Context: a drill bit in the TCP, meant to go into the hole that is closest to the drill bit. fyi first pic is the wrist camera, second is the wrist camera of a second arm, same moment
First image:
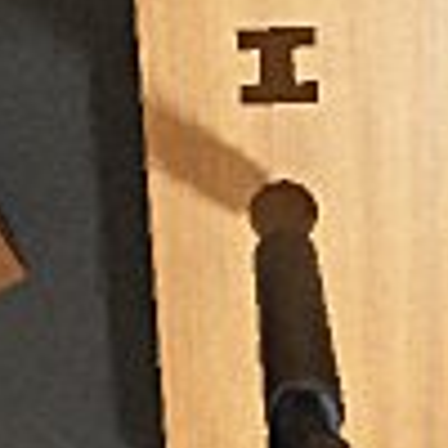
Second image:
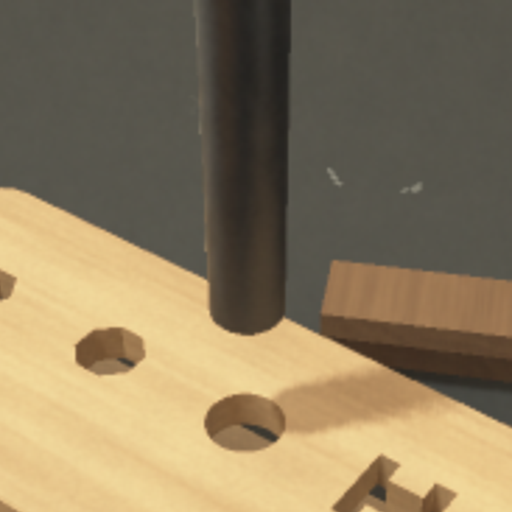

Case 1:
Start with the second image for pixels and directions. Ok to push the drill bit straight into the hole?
Yes. It's lined up and straight, so guide it straight in.
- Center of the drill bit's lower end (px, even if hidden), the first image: (285, 255)
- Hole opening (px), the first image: (283, 213)
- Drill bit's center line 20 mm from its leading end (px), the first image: (293, 320)
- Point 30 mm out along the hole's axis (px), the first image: (293, 300)
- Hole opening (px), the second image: (245, 422)
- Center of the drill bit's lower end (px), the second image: (247, 315)
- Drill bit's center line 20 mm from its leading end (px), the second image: (245, 148)
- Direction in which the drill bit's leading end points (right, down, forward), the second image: [-0.02, 0.62, 0.79]
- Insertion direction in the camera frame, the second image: [-0.02, 0.62, 0.79]
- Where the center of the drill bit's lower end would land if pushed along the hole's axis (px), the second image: (248, 421)
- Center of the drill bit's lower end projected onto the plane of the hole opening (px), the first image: (279, 212)
